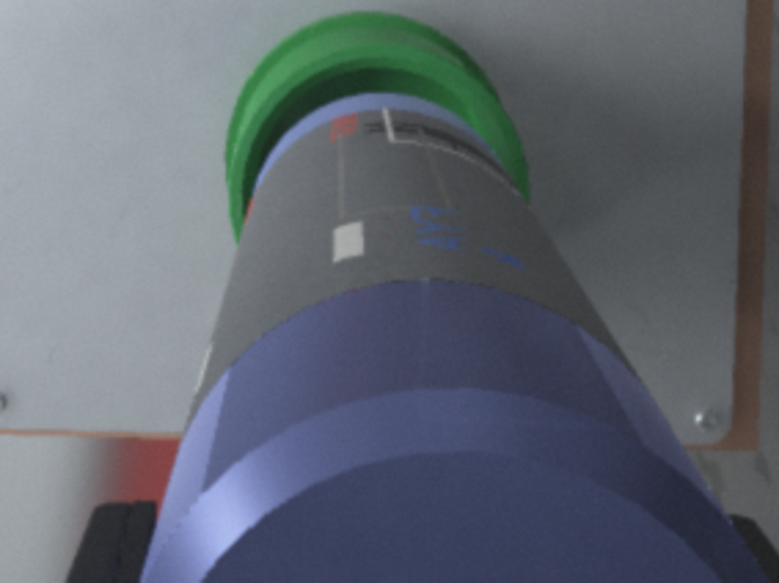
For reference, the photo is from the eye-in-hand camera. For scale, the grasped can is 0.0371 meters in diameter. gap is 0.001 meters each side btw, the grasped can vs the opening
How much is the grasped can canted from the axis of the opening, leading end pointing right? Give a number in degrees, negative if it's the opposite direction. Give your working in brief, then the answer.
Leading end at [382, 221]
50 mm back along its center line: [418, 469]
If it were straight, that would be at [451, 473]
The difference has a component of 30.9 px left
At about 12.75 px/mm, that's 30.9 / 12.75 = 2.4 mm
Its back end leans asin(2.4 / 50) = 3° that way, so its leading end points right
Answer: 3
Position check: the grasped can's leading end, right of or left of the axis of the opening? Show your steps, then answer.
Leading end at [382, 221], opening at [379, 194]
Gap along the axis ≈ 12.6 mm
Pushed straight in, it lands at [373, 189]
Its miss has a component of 4.3 px left
Scale that way ≈ 6.4 px/mm
Offset = 4.3 / 6.4 = 0.7 mm
Answer: left
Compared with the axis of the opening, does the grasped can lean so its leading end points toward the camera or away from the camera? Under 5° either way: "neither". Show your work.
If it were straight, the grasped can would be seen about 22° from end-on
It's seen about 21° from end-on
Its back end leans 22 - 21 = 1° toward the camera, so its leading end points away from the camera
Answer: neither
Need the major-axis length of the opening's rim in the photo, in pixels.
251
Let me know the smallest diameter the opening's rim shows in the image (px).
247
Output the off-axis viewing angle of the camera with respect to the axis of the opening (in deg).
21
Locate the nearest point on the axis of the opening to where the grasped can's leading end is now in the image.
[389, 227]
